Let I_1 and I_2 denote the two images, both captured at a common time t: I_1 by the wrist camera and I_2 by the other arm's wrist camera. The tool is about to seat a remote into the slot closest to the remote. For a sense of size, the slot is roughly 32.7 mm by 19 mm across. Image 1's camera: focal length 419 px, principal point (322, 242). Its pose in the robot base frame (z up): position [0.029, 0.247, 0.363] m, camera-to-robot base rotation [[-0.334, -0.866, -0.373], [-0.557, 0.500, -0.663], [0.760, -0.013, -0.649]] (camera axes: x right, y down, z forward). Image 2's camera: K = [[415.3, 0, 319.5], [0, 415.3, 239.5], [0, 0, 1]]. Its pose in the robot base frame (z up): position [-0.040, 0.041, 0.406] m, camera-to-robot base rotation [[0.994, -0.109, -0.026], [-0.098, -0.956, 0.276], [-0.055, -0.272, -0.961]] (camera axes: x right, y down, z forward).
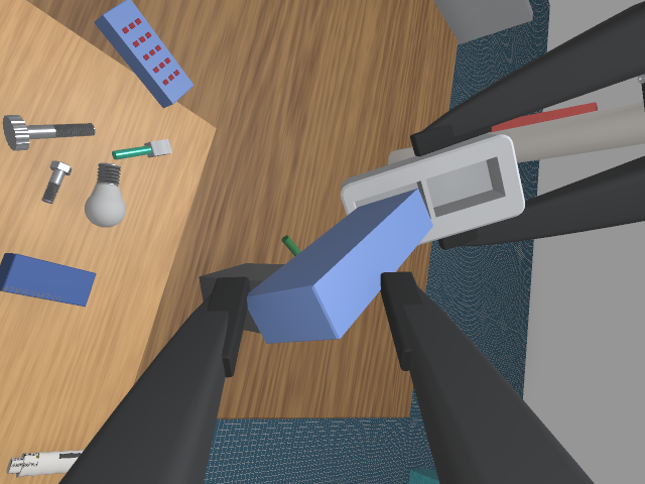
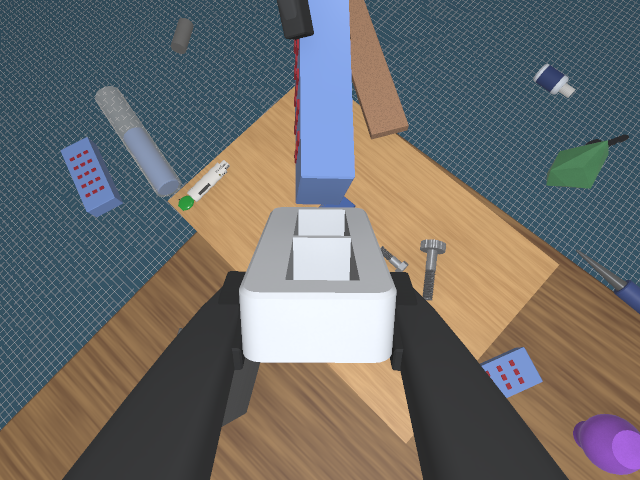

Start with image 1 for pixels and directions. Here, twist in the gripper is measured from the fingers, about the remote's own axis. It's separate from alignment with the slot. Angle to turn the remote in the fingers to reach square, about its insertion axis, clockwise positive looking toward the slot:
+28°
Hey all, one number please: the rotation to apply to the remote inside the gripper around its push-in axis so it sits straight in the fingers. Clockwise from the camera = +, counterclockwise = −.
28°
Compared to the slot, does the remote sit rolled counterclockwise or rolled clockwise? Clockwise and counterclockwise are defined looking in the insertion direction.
Counterclockwise
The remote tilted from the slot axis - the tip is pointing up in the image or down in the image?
Up
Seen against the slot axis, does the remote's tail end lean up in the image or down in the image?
Down
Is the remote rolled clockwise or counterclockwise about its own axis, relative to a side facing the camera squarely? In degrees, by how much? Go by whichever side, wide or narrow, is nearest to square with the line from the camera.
25 degrees clockwise
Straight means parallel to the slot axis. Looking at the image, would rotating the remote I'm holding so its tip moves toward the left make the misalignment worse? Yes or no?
No
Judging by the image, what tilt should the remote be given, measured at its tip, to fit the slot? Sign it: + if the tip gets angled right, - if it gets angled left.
-29°
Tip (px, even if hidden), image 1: (394, 215)
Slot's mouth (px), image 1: (392, 210)
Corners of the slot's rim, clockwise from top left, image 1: (353, 202), (420, 180), (431, 218), (364, 239)
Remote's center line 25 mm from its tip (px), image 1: (370, 238)
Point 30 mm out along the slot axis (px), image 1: (400, 227)
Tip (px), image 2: (322, 192)
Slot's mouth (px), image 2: (321, 221)
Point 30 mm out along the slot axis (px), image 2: (322, 138)
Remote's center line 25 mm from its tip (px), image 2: (321, 128)
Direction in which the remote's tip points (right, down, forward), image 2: [0.02, 0.98, -0.20]
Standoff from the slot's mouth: 10.8 mm
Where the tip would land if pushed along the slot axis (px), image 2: (322, 221)
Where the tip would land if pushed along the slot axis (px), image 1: (392, 210)
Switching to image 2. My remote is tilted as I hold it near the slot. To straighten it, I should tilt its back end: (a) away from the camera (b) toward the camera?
b
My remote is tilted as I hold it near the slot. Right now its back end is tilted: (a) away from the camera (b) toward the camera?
a
